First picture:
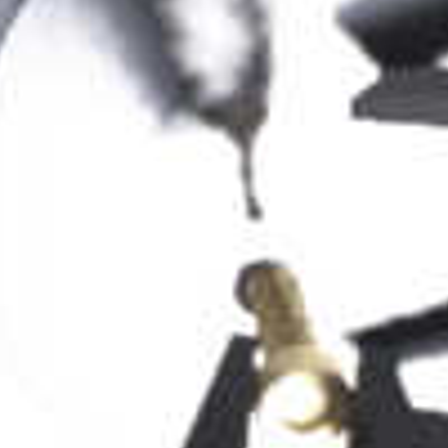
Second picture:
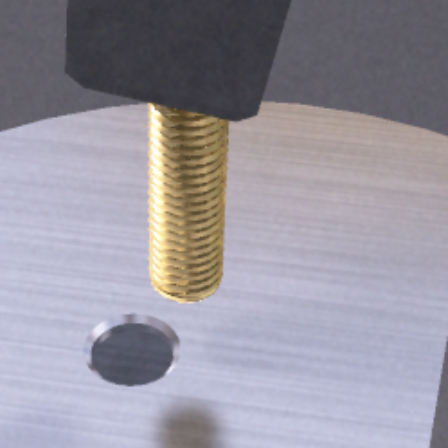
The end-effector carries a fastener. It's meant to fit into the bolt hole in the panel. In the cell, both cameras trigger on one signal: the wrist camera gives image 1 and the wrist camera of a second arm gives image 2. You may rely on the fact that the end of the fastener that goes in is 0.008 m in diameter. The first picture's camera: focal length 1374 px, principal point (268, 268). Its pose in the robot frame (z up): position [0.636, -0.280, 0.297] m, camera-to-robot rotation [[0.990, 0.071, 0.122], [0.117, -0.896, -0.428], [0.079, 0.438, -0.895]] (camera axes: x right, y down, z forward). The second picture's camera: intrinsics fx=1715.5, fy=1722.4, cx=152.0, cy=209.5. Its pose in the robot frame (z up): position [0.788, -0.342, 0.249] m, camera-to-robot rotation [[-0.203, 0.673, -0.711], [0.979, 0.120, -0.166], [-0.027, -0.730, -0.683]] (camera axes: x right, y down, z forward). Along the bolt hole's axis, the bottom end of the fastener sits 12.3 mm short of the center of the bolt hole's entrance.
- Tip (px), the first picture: (273, 287)
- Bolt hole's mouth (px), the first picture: (264, 287)
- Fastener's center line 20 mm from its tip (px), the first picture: (289, 351)
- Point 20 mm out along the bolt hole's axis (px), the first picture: (274, 350)
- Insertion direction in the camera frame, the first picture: [-0.08, -0.44, 0.90]
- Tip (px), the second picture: (185, 277)
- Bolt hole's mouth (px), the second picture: (132, 349)
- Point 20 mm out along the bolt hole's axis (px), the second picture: (125, 219)
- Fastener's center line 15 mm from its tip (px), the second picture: (187, 175)
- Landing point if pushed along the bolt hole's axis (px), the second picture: (187, 354)
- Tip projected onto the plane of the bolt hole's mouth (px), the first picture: (267, 251)

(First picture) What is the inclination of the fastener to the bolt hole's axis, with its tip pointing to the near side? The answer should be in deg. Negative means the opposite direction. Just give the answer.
-1

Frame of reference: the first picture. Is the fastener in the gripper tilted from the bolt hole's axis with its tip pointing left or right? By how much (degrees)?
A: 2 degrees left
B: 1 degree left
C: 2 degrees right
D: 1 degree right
A

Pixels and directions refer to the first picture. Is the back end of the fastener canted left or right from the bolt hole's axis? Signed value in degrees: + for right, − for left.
+2

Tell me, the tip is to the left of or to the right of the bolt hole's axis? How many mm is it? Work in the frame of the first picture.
1.4 mm right

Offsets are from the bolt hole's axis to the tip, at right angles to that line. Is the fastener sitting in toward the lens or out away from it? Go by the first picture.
in

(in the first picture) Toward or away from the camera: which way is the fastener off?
Toward the camera

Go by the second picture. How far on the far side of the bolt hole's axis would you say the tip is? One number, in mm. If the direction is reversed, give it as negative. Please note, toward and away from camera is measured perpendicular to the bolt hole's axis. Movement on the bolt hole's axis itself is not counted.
-1.1

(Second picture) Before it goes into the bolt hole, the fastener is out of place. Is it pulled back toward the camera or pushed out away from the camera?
Pulled back
